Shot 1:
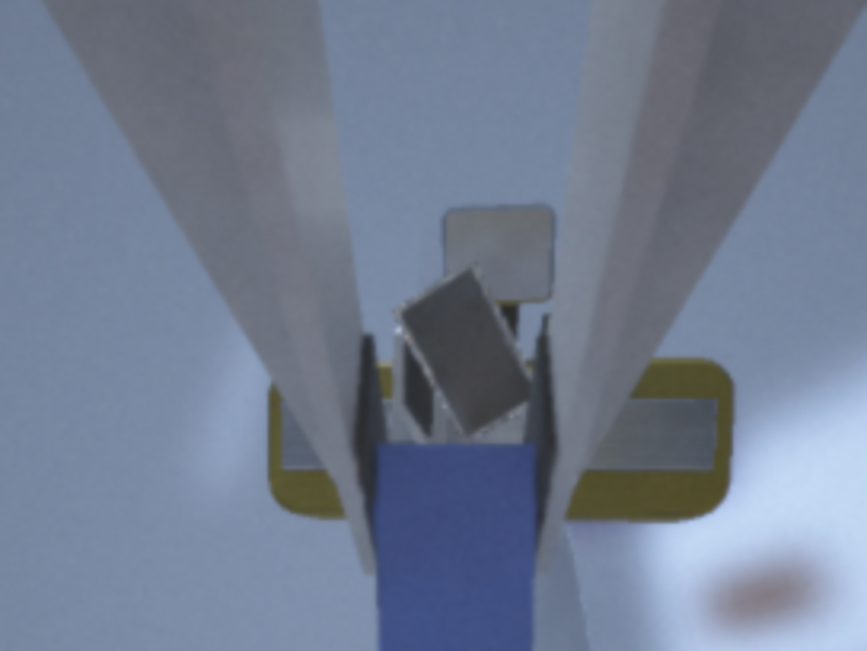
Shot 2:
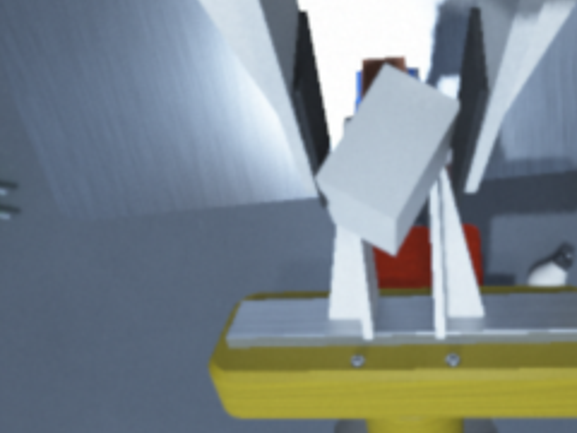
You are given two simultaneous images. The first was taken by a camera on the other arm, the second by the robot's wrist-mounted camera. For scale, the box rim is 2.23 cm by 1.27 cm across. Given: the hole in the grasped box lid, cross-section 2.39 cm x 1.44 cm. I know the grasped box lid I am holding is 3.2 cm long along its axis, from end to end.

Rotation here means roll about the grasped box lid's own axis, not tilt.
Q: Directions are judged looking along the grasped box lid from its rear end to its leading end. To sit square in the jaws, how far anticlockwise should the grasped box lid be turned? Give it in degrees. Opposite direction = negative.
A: 29
